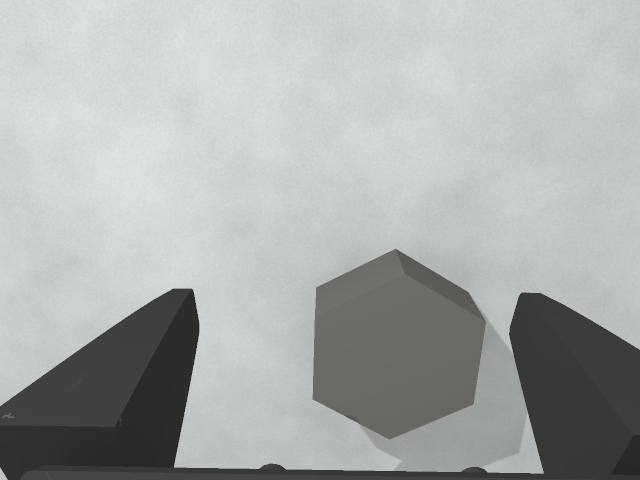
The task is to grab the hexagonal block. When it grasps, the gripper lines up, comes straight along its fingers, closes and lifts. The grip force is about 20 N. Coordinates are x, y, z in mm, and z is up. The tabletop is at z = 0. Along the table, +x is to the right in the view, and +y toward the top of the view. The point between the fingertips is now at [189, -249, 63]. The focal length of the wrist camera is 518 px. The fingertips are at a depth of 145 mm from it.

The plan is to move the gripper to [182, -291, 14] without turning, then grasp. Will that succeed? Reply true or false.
false

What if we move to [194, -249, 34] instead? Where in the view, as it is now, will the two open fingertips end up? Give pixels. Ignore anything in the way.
[231, 268] and [498, 271]

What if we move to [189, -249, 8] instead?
[231, 241] and [464, 244]

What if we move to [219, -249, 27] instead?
[306, 260] and [564, 263]

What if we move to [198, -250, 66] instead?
[224, 317] and [548, 321]

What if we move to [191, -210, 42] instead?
[209, 156] and [512, 159]

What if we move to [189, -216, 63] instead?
[186, 195] and [530, 199]
